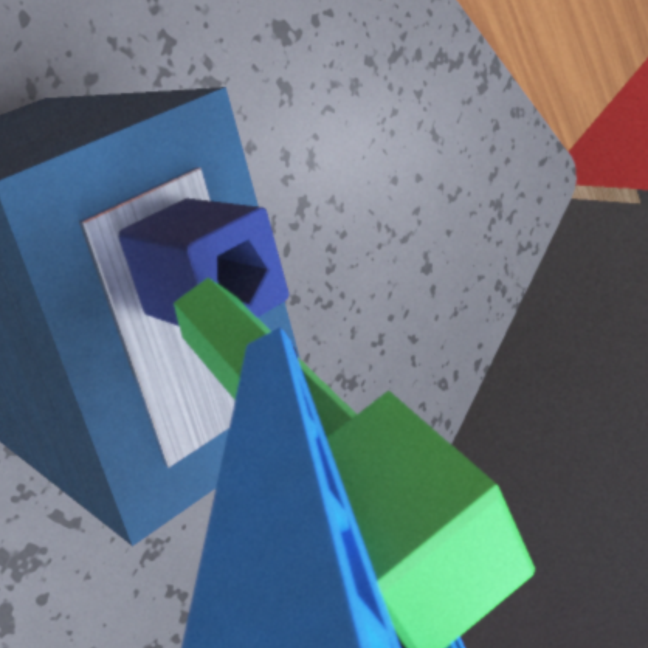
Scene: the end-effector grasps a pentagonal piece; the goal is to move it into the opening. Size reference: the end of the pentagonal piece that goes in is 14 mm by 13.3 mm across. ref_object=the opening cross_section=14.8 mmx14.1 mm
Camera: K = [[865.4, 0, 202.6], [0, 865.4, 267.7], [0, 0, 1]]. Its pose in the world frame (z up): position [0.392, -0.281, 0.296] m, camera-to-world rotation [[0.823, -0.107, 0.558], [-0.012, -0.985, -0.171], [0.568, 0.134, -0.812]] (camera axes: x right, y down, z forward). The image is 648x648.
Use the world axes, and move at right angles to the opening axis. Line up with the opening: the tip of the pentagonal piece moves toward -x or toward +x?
+x
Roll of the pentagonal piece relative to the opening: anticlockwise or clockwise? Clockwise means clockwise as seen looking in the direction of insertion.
anticlockwise
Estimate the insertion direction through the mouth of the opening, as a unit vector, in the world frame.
[0.00, 0.00, -1.00]
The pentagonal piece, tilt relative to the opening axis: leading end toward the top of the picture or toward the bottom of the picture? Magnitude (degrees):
up, 17°
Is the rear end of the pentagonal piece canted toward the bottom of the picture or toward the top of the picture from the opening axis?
down
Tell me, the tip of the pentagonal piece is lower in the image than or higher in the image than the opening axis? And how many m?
lower, 0.0095 m
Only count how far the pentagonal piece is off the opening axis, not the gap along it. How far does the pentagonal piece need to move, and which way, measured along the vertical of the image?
9.5 mm toward the top
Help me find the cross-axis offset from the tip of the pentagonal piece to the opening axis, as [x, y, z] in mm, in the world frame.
[16.1, 4.6, 0.0]
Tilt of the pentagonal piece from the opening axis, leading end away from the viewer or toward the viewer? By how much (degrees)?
away, 4°
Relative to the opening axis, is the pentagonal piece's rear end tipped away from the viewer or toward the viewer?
toward
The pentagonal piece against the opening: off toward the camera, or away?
toward the camera
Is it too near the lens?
Yes
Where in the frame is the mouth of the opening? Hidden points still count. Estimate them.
[241, 273]
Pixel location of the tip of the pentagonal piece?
[204, 309]
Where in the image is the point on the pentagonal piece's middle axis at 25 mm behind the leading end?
[260, 370]
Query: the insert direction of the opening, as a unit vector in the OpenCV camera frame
[-0.57, -0.13, 0.81]
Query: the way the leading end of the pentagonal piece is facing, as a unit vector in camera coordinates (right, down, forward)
[-0.41, -0.40, 0.82]
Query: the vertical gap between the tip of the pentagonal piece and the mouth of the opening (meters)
0.0086 m
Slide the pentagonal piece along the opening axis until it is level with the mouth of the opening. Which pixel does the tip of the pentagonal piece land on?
[181, 302]
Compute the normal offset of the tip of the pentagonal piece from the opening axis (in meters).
0.0167 m
